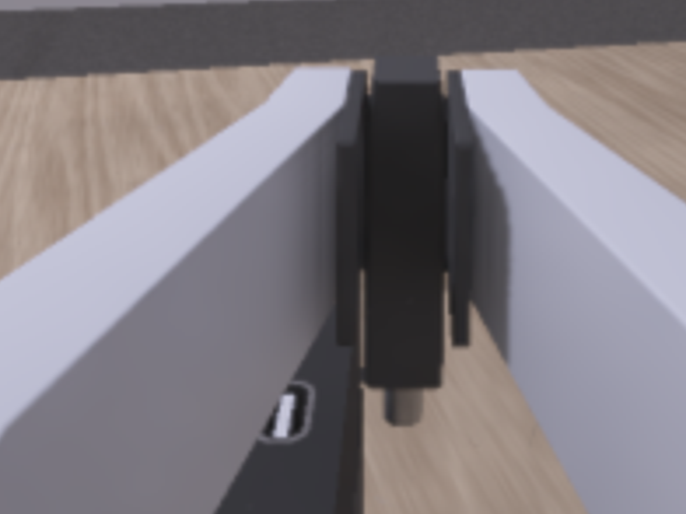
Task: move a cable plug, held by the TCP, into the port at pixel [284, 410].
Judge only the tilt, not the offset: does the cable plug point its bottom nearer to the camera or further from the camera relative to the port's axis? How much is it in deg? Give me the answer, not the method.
0 degrees
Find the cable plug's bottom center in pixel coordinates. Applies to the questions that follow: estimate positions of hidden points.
(403,401)
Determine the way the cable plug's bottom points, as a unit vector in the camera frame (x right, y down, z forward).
[-0.01, 0.98, 0.20]
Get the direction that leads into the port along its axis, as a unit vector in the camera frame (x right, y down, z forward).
[-0.01, 0.98, 0.20]
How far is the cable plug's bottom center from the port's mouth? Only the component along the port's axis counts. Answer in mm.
1.3 mm
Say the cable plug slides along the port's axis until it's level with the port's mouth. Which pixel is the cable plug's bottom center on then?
(402,409)
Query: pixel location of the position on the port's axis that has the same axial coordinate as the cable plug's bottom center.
(284,402)
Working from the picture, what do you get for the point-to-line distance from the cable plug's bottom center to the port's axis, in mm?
16.2
